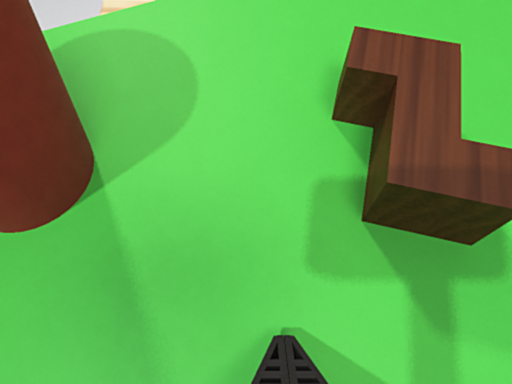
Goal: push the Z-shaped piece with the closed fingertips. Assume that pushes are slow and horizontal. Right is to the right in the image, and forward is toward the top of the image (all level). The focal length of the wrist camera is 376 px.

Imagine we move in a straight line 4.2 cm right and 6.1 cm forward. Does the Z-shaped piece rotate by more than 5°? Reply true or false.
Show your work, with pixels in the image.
The push goes from (283, 342) to (379, 185).
In the image, it goes mostly up.
The center of mass is at (411, 132). Projected to the push's height, it's at (403, 145).
The push's line passes through the center of mass.
Pushing up, through the center of mass, slides it with almost no turn.
Answer: false
